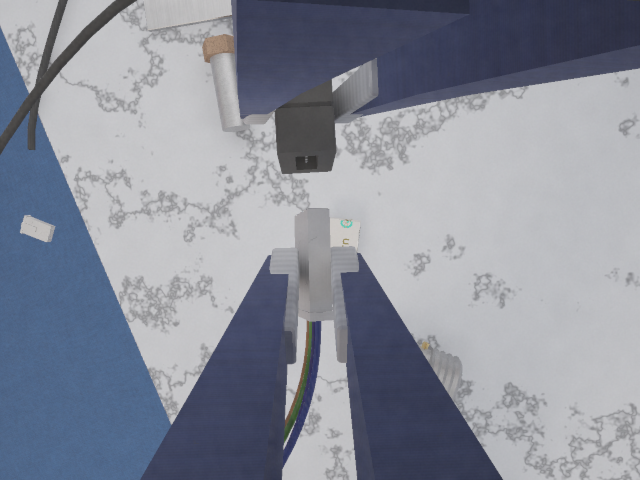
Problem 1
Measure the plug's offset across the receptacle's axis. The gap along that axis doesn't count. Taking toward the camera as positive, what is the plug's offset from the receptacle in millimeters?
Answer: 11.7 mm
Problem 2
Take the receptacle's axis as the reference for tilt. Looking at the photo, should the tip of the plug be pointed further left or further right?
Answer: It should be pointed further left.
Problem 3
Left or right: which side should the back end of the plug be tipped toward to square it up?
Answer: Right
